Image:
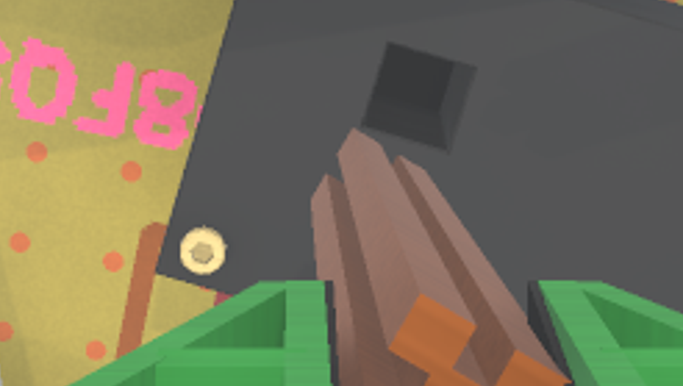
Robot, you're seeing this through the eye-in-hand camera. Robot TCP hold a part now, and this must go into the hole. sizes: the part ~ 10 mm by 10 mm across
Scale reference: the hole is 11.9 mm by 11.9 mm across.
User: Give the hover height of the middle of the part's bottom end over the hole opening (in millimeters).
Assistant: 26.1 mm
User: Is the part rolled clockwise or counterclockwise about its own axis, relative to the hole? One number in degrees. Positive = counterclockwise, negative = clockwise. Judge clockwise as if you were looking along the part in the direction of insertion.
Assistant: -13.9
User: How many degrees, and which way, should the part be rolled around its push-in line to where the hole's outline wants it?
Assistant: 13.9° counterclockwise.
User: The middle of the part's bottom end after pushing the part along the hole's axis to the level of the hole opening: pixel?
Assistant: (364, 124)
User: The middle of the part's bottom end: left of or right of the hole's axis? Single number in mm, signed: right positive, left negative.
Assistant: -7.7
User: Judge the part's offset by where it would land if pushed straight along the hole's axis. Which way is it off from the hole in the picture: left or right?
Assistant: Left
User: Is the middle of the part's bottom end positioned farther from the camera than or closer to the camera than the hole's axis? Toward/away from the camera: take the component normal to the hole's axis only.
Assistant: Farther
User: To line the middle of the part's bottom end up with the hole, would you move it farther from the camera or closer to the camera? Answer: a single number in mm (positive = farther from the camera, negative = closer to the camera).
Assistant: -2.8
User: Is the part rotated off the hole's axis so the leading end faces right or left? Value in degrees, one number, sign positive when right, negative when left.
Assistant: -2.7
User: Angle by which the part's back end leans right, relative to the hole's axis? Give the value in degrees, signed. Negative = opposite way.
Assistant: 2.7
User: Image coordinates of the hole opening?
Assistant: (418, 98)
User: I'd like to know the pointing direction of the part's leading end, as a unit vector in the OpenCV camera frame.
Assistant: [0.00, 0.04, 1.00]
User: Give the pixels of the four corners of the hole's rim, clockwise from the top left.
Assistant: (388, 43), (474, 69), (447, 151), (363, 126)
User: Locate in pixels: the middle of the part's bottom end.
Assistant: (367, 184)
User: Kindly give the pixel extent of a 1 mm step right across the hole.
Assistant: 7.5
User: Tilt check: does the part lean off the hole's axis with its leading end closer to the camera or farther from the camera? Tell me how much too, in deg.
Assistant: Farther, 11.0°
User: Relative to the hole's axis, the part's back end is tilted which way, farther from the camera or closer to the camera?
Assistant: Closer
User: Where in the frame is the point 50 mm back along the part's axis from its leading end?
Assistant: (391, 248)
